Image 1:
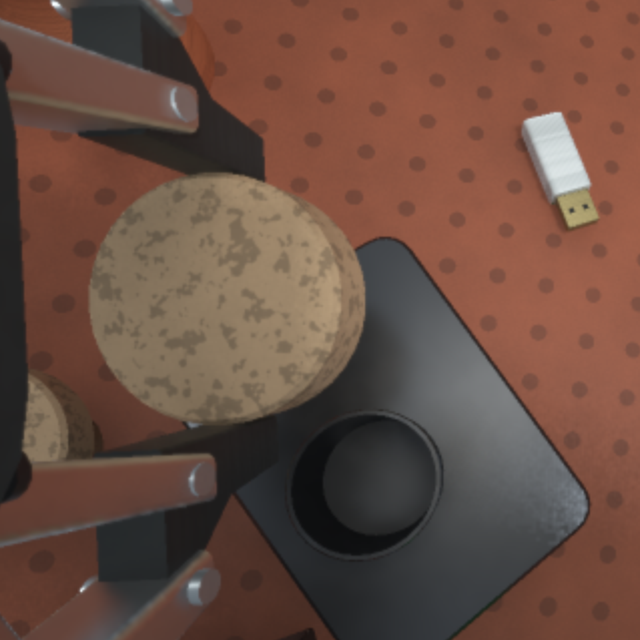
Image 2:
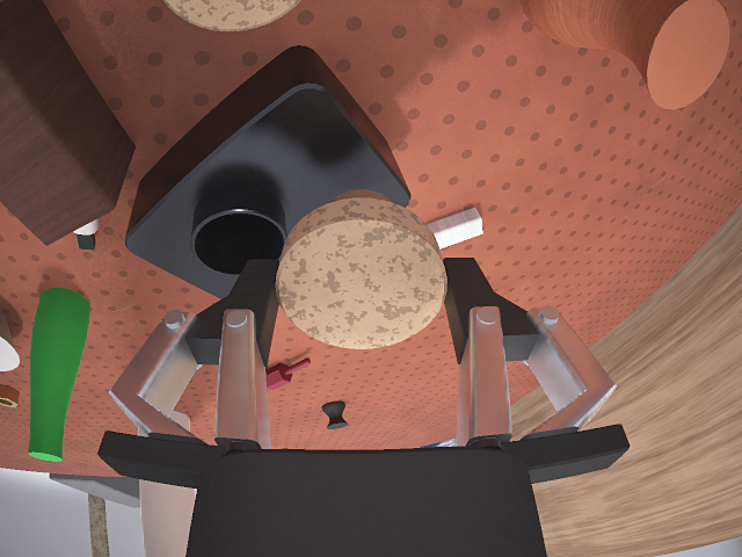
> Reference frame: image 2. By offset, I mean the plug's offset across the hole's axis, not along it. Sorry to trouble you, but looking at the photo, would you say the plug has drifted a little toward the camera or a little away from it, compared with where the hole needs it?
toward
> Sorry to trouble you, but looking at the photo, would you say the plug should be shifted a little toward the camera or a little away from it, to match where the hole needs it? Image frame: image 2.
away
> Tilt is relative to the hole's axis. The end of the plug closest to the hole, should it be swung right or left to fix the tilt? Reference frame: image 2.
It should be swung left.
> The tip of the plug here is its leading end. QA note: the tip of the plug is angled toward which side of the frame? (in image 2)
Right
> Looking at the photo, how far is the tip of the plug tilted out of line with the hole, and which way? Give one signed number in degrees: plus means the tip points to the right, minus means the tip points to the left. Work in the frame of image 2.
12°
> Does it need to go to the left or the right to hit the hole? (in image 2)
left
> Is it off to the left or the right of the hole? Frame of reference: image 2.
right
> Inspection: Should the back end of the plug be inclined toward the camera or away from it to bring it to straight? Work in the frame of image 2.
The back end should be inclined 14° away from the camera.
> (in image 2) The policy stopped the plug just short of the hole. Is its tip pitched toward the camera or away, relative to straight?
Its tip is pitched away from the camera.
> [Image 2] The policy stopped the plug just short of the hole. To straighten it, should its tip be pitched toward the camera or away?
Its tip should be pitched toward the camera.
